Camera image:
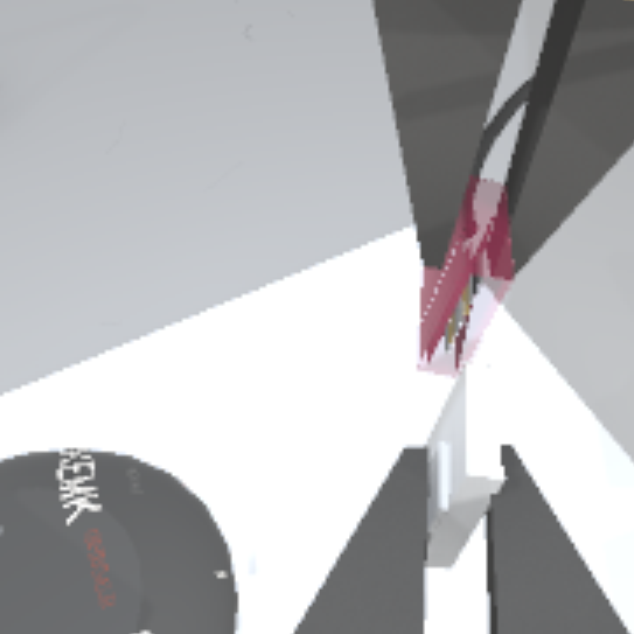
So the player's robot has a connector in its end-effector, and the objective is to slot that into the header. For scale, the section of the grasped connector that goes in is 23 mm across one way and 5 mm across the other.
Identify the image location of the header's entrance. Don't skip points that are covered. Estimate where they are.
[463, 325]
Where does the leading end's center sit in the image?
[458, 407]
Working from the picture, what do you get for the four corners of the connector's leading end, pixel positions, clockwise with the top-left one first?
[465, 359], [496, 365], [451, 450], [423, 445]
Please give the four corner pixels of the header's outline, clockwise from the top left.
[472, 273], [502, 280], [456, 372], [427, 366]
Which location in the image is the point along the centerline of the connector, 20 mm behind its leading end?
[458, 522]
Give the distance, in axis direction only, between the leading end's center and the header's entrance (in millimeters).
9.4 mm
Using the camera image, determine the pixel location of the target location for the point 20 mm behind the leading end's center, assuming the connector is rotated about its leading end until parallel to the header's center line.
[458, 522]
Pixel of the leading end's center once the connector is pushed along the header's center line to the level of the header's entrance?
[458, 361]
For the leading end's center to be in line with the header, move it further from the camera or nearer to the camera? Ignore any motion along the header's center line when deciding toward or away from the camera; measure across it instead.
Nearer
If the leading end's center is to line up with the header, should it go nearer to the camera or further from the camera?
Nearer
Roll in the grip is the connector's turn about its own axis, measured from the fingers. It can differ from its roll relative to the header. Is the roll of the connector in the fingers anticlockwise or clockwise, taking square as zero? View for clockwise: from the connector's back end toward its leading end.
Clockwise
